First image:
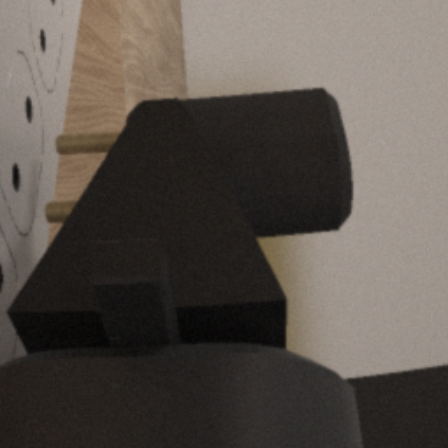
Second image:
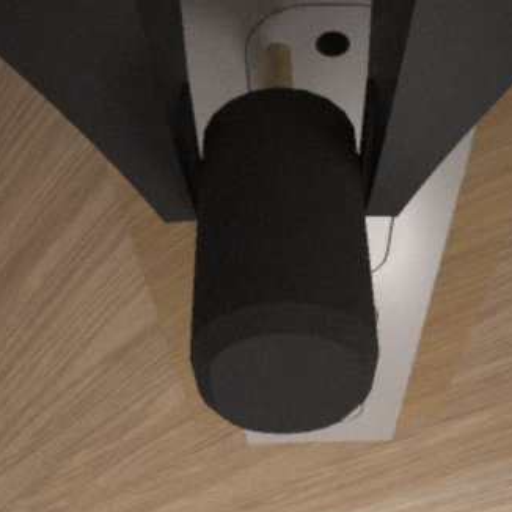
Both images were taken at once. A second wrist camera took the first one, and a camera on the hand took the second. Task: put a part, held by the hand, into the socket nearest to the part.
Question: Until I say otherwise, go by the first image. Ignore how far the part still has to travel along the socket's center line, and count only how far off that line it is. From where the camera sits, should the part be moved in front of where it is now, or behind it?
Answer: in front
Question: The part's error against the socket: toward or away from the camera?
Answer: Away
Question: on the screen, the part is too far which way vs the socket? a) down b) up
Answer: a
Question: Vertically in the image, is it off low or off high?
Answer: Low
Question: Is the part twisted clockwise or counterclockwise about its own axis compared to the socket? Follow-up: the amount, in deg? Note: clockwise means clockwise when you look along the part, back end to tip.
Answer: 1.0° clockwise
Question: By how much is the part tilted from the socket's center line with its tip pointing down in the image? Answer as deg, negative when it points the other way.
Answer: 0.0
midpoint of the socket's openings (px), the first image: [22, 142]
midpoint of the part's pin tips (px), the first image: [52, 177]
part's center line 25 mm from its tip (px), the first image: [172, 170]
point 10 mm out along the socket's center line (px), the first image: [71, 139]
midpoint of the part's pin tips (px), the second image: [278, 94]
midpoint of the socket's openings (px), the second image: [331, 86]
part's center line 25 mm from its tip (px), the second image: [280, 192]
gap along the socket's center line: 4.3 mm
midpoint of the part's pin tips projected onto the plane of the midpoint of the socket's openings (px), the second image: [278, 80]
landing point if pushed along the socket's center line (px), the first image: [31, 178]
